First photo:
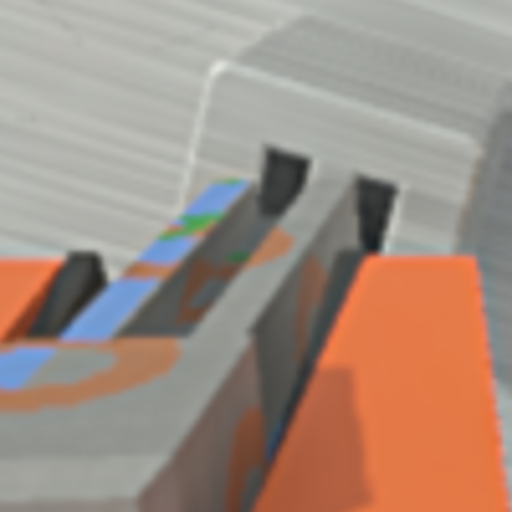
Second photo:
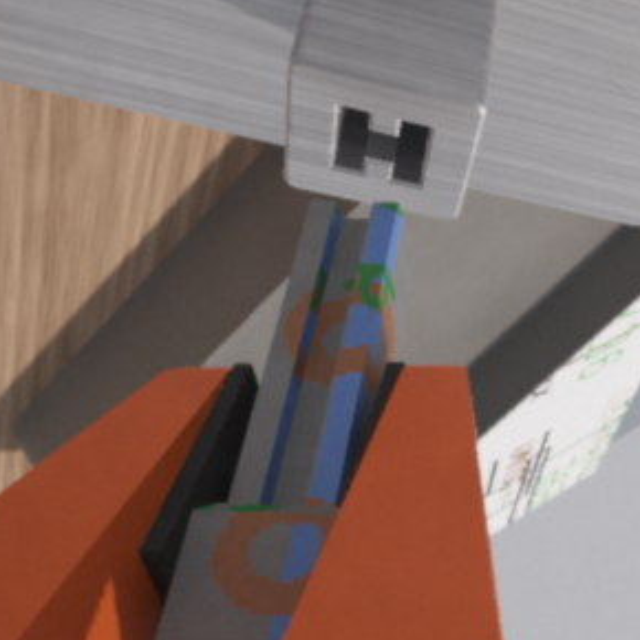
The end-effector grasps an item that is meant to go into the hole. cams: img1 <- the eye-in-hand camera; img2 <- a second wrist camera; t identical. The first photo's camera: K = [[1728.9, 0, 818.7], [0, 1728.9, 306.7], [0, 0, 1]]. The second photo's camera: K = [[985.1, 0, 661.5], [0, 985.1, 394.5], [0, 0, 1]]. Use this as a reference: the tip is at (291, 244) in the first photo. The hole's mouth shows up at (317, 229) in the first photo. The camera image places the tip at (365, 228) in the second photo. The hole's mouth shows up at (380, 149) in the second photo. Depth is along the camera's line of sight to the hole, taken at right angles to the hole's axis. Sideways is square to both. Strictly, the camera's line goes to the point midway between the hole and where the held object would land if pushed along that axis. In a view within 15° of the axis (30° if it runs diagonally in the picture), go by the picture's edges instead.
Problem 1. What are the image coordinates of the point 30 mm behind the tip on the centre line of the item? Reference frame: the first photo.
(130, 465)
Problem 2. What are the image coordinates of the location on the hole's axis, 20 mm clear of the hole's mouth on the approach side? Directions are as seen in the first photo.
(226, 338)
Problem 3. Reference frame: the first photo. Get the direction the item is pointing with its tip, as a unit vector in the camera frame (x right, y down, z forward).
[-0.08, -0.33, 0.94]
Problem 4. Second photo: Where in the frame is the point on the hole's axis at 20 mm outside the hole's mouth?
(346, 330)
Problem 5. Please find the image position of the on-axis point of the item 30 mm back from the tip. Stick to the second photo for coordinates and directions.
(292, 544)
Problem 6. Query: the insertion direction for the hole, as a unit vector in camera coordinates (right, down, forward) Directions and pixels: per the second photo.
[0.00, -0.86, 0.50]
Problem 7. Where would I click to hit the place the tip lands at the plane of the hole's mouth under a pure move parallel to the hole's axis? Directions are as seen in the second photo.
(378, 160)
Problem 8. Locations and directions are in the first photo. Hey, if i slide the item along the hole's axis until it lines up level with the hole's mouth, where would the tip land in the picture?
(324, 206)
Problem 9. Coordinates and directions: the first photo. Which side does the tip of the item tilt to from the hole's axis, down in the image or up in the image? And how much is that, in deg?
up, 1°
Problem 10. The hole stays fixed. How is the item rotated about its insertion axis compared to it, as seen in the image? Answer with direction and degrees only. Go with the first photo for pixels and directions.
counterclockwise 19 degrees
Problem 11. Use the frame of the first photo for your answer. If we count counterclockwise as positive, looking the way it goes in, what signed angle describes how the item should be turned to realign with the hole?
-19°
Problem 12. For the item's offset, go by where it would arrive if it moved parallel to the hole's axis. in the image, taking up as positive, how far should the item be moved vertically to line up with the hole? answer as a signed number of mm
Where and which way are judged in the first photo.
-1 mm
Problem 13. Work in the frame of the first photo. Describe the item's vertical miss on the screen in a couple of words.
Too far up
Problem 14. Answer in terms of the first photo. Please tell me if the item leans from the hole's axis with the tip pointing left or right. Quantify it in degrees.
left, 1°
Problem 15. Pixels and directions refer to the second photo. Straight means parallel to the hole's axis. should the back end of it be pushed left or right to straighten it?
right
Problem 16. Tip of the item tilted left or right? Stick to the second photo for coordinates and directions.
Right
